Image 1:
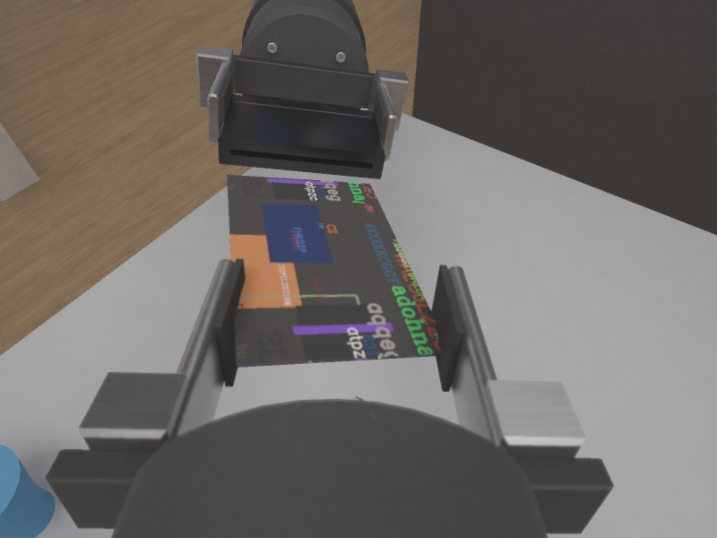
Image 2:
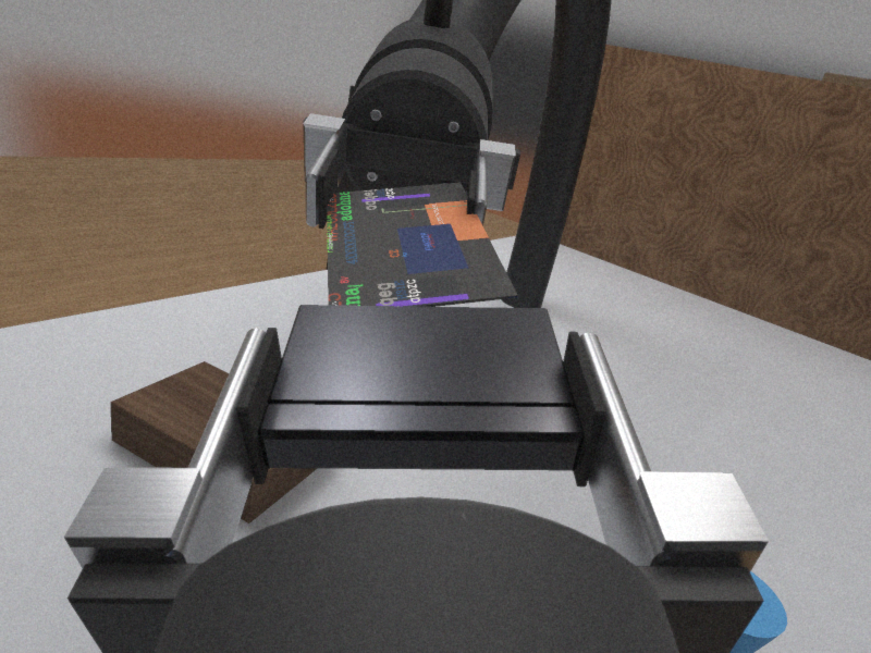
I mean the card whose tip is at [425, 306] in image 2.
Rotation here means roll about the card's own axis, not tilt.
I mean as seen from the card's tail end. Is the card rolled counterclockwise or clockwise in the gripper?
Clockwise
